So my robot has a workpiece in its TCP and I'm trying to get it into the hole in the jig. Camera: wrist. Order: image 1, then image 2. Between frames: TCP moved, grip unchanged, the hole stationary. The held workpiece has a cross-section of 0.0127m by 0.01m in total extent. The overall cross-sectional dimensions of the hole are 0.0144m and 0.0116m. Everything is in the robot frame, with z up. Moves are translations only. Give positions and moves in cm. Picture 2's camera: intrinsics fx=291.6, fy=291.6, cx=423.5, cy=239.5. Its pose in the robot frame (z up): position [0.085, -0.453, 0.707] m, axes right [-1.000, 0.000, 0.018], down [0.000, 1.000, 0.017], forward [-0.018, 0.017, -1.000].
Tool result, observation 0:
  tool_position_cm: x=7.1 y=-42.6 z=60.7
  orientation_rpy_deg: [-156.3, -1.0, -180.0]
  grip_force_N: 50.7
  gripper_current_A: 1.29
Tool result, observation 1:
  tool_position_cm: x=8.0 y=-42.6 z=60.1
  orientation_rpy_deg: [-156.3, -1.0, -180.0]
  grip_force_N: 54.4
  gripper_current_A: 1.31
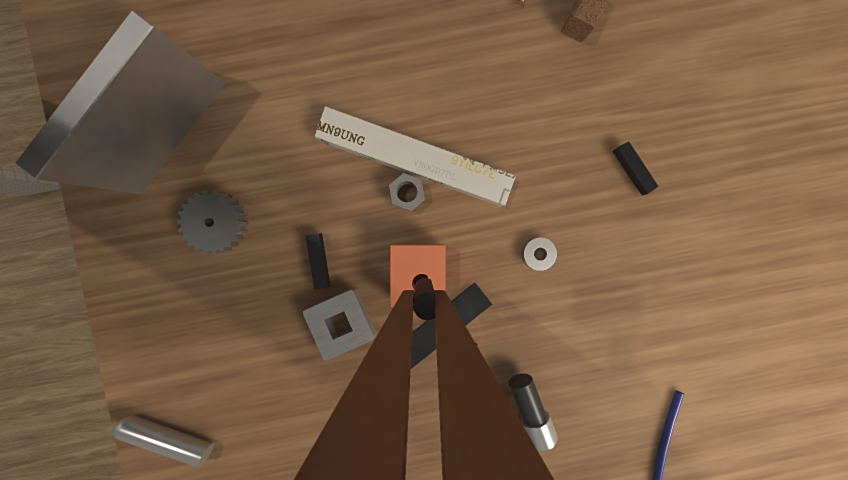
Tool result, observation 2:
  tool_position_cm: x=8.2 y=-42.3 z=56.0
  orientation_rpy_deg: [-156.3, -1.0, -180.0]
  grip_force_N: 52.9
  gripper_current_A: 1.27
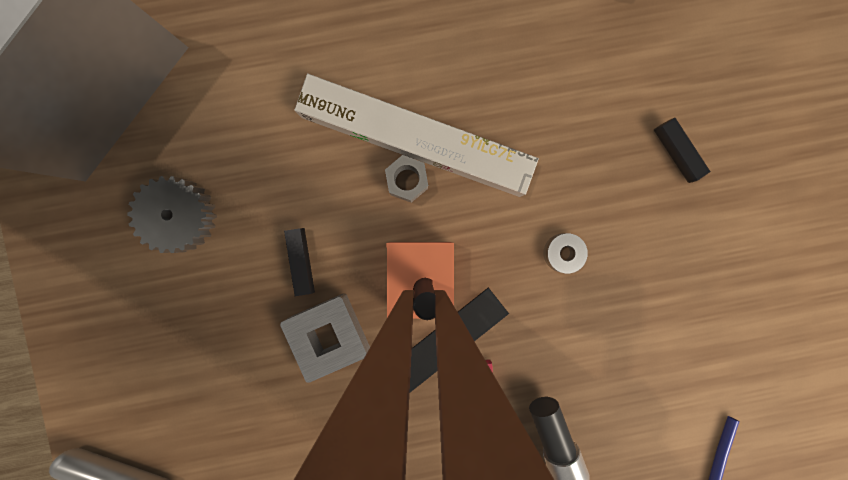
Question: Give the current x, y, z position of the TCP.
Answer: x=8.2 y=-42.3 z=56.0

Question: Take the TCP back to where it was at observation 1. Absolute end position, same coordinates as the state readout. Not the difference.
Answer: x=8.0 y=-42.6 z=60.1

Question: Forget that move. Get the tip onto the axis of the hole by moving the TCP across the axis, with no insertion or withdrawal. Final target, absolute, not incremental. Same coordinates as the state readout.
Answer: x=8.2 y=-42.2 z=56.0
